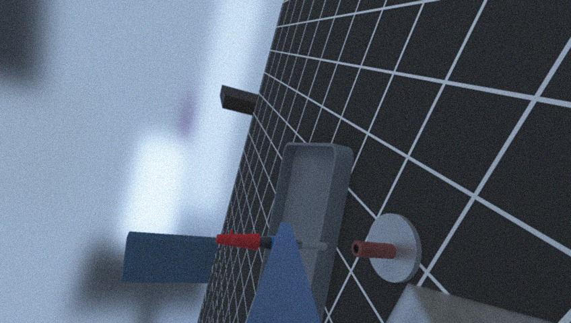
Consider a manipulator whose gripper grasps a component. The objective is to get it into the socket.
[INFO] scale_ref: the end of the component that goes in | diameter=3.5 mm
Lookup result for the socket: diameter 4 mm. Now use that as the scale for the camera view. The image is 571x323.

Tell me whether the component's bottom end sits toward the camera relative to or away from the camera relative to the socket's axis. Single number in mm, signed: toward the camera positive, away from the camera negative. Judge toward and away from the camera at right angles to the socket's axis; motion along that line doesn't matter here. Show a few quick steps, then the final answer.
Tip at (325, 246), socket at (355, 248)
Gap along the axis ≈ 18.2 mm
Pushed straight in, it lands at (356, 248)
Its miss has a component of 0.3 px toward the camera
Scale that way ≈ 1.24 px/mm
Offset = 0.3 / 1.24 = 0.2 mm
So: 0.2
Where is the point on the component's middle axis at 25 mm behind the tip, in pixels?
(276, 243)
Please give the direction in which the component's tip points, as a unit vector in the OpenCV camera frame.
[0.92, 0.17, 0.35]
